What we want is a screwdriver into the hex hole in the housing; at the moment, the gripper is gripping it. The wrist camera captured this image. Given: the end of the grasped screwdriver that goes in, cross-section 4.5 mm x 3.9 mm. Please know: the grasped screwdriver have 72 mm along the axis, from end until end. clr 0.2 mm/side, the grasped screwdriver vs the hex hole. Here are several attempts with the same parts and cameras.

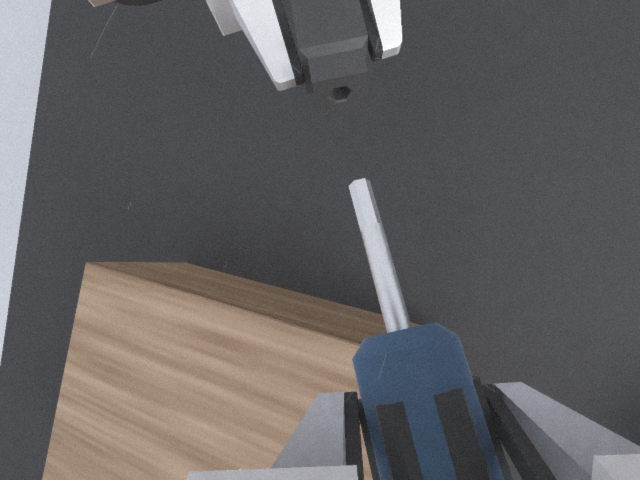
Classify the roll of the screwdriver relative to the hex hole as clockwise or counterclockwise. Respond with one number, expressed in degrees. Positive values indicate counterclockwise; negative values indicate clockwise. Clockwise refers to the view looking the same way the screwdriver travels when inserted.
0
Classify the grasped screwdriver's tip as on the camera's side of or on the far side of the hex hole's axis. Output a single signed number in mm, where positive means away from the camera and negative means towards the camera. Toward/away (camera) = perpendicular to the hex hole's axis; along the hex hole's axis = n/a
-1.3

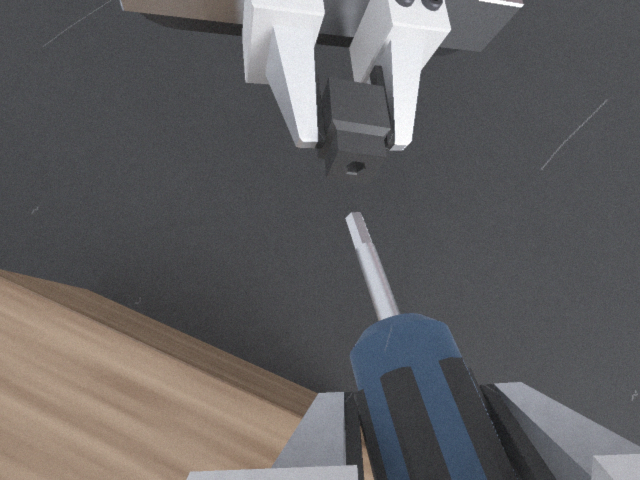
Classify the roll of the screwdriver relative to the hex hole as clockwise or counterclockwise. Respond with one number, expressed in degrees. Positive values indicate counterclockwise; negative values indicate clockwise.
5
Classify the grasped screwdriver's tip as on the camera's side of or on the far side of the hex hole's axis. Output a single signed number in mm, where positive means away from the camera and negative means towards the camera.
3.6

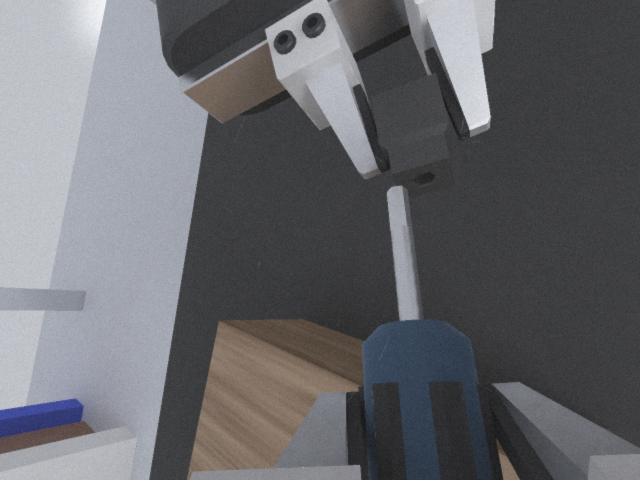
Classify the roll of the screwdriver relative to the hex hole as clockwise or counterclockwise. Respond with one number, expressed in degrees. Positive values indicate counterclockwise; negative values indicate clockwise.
-12

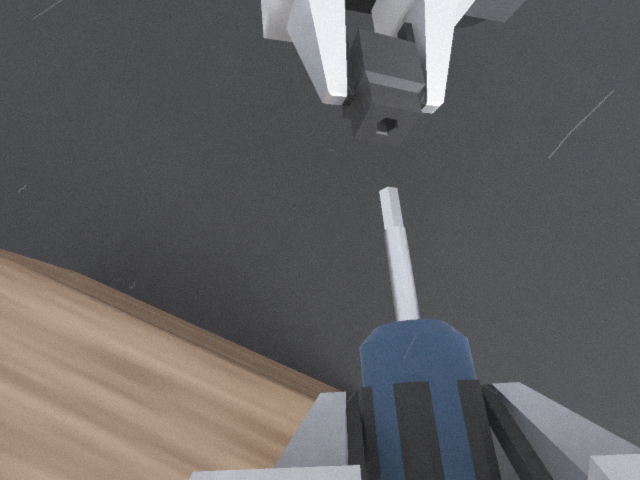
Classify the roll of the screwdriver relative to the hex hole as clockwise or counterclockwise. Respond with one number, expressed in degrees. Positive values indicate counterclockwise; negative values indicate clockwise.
0
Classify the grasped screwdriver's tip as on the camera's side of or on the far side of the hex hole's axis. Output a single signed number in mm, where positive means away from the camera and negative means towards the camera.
3.5

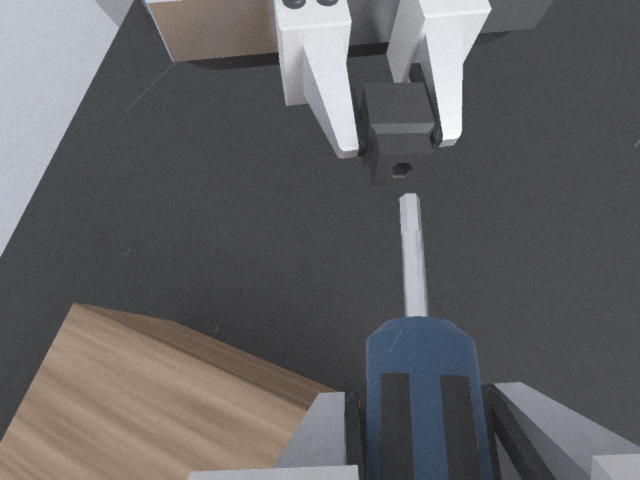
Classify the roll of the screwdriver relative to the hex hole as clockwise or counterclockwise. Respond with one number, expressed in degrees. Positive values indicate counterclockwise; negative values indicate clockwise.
5
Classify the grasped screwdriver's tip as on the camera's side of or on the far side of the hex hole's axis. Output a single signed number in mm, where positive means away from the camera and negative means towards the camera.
1.5
